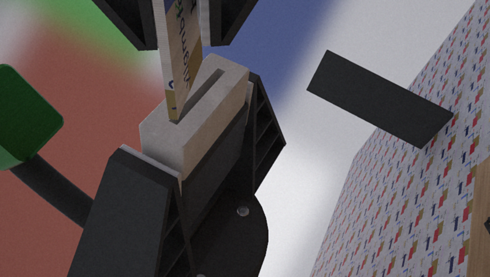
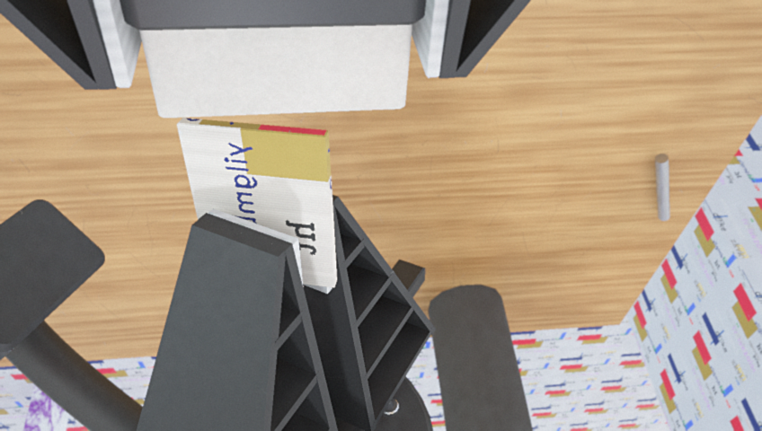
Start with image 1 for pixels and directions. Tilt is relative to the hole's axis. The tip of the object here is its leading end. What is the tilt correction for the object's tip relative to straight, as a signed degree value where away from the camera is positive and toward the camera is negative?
+5°
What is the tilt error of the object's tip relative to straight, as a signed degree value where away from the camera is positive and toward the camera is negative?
-5°
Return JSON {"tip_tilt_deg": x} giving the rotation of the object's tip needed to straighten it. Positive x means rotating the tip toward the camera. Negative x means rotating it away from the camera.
{"tip_tilt_deg": -5}
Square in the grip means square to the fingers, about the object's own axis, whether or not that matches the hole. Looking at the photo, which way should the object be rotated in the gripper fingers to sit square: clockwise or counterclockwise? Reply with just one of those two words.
counterclockwise
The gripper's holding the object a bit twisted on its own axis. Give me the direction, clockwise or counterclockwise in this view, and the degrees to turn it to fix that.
Counterclockwise, 18°
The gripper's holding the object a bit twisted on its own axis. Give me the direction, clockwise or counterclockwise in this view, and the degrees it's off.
Clockwise, 18°
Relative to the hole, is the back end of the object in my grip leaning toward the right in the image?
No
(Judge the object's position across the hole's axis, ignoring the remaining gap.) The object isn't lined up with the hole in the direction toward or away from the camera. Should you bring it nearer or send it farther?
Farther
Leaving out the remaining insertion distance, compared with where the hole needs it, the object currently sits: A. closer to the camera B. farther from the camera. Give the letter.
A
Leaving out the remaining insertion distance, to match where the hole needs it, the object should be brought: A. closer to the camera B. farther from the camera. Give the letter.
B
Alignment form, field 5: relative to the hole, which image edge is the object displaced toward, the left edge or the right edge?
Left edge
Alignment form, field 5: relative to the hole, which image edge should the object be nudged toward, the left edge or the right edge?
Right edge
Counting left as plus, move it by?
-3.0 mm
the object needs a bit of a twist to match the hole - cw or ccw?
cw
